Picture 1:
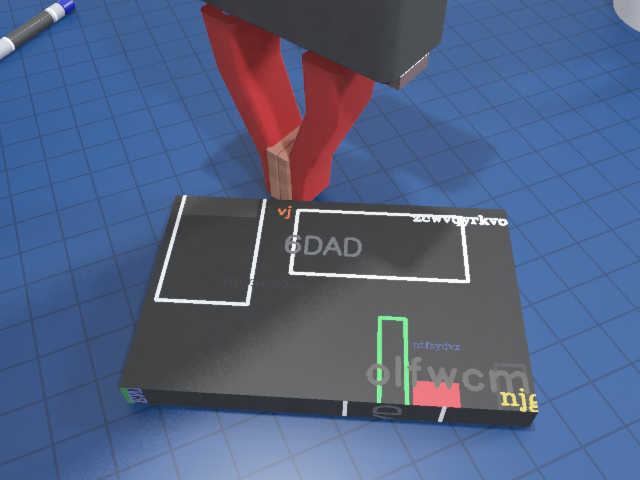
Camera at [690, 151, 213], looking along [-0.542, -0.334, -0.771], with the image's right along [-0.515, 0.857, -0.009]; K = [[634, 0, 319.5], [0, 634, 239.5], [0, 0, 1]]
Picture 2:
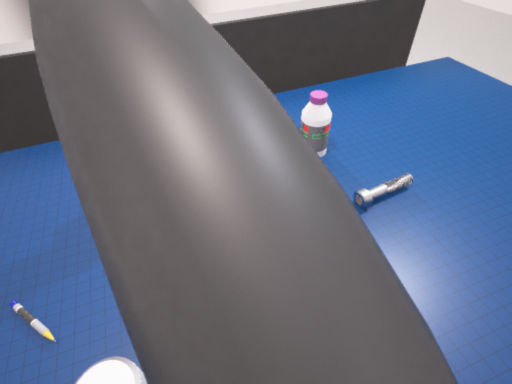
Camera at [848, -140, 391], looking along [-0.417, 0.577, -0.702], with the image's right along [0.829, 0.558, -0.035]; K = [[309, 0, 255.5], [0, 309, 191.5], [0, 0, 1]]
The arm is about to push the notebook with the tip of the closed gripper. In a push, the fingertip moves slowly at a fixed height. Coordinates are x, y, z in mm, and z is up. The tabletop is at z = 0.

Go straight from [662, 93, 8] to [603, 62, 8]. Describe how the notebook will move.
It slides, and turns clockwise by about 20° (seen from above).
